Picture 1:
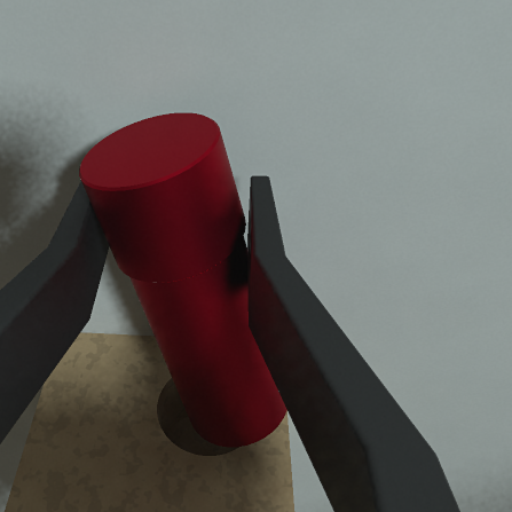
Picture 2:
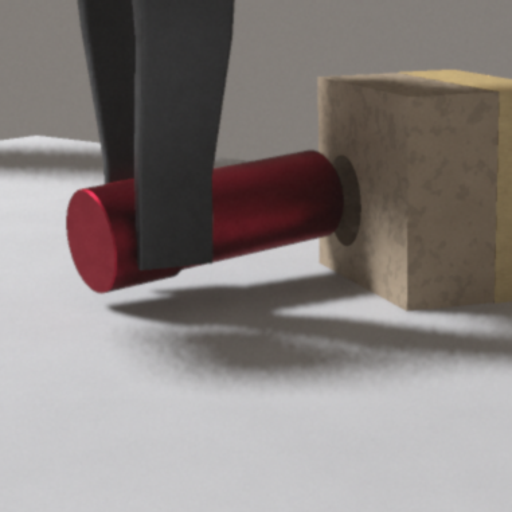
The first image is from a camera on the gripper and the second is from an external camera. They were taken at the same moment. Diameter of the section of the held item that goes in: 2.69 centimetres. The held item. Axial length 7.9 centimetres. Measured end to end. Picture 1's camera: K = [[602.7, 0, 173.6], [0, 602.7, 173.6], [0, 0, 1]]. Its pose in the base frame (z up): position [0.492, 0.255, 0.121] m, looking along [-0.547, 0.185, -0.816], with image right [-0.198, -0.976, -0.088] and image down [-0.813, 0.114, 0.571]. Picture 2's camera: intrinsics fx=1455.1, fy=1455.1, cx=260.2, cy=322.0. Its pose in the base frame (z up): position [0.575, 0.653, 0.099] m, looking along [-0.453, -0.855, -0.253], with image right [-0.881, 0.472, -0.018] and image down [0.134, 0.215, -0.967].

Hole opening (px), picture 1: [207, 407]
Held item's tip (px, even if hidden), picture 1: [239, 404]
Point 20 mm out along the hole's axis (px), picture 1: [207, 359]
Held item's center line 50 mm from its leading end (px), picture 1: [187, 258]
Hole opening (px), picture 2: [343, 200]
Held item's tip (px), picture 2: [320, 192]
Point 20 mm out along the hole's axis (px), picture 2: [281, 205]
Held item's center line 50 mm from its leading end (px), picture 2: [179, 222]
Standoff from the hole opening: 4.4 mm
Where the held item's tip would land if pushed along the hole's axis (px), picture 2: [333, 191]
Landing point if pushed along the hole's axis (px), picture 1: [238, 414]
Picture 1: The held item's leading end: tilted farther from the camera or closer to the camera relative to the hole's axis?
Closer
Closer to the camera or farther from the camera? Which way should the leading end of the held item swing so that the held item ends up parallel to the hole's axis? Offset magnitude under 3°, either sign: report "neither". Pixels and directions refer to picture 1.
Farther
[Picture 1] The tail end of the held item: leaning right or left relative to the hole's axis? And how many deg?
Left, 15°
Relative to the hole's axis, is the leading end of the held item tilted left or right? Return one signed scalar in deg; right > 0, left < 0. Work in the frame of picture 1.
15
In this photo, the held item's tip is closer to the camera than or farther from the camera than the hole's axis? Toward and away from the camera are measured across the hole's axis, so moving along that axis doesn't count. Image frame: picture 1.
Closer
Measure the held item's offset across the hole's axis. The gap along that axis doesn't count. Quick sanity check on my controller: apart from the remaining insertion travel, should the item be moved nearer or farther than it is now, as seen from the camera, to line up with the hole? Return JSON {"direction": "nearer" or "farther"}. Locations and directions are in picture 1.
{"direction": "farther"}
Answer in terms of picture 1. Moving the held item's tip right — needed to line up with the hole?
No
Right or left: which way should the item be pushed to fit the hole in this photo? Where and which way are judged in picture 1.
It should be pushed to the left.
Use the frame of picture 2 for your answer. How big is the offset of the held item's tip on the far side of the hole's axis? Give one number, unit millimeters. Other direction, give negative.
7.9
